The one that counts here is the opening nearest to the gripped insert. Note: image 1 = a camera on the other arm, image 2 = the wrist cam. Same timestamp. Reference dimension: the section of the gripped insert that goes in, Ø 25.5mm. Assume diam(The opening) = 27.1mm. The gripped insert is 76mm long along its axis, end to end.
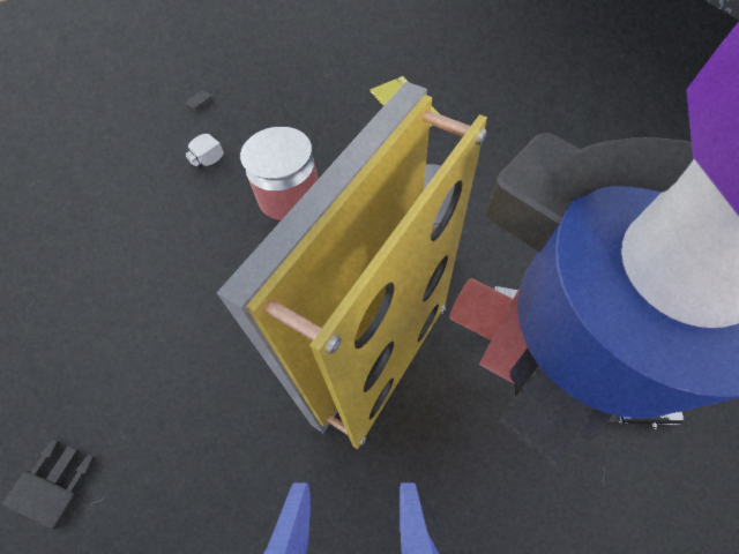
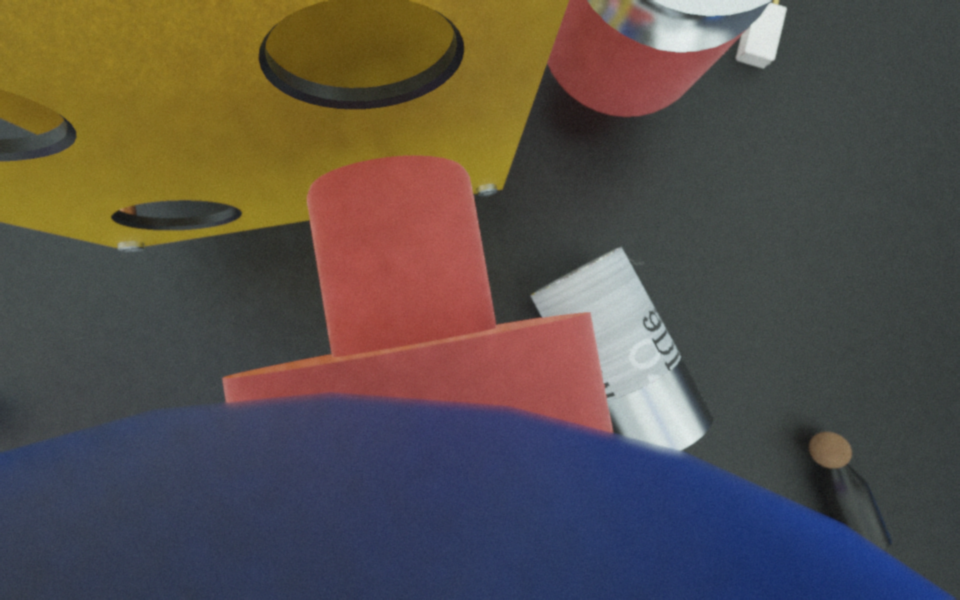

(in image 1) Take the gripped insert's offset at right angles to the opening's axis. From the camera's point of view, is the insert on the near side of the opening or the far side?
The far side.
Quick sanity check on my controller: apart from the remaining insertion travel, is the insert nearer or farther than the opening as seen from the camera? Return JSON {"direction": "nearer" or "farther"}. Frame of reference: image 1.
{"direction": "farther"}
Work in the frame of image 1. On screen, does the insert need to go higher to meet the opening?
Yes
